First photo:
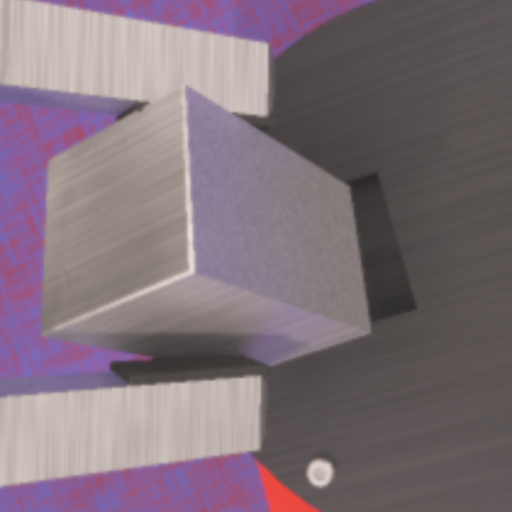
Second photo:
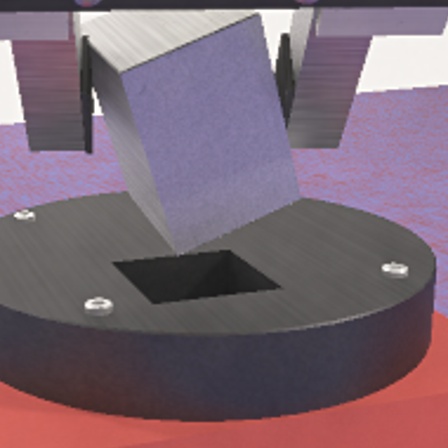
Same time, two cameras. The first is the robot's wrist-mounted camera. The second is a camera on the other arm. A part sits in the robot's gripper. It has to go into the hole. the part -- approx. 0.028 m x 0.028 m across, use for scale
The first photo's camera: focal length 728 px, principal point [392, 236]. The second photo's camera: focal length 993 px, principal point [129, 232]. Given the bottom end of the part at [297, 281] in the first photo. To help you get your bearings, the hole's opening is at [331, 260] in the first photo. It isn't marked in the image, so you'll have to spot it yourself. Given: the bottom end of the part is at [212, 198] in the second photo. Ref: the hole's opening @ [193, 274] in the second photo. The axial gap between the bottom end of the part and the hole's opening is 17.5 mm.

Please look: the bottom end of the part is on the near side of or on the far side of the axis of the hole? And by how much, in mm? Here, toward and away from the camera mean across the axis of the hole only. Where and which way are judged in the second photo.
Near side, 0.7 mm
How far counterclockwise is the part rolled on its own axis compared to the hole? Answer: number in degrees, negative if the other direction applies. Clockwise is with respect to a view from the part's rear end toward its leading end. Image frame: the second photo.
0.3
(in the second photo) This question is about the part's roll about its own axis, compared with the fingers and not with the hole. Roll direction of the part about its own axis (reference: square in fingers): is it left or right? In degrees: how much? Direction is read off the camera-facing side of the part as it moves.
Right, 20.6°
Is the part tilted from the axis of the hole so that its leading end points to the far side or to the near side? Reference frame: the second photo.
Far side
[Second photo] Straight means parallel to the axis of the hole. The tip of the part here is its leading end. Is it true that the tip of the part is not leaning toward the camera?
Yes
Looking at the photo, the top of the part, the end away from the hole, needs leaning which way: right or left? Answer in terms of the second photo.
right
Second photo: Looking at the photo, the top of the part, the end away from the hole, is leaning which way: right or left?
left
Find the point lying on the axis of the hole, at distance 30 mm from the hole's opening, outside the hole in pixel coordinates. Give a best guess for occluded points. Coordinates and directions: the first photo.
[277, 262]
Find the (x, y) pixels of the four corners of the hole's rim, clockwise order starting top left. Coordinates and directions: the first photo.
[249, 213], [377, 171], [417, 309], [286, 346]
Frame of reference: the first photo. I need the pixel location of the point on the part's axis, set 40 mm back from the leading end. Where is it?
[121, 213]
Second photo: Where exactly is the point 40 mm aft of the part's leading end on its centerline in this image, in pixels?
[164, 28]
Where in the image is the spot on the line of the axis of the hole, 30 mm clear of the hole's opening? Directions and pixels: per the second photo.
[194, 139]
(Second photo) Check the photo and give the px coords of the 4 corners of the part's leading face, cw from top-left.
[130, 196], [241, 145], [301, 199], [178, 257]
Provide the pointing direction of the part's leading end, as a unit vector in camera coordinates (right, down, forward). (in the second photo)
[0.27, 0.79, 0.56]
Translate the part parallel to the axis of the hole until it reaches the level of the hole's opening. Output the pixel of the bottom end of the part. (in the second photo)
[211, 276]
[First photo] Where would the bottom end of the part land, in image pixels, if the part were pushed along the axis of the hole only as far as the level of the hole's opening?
[326, 277]
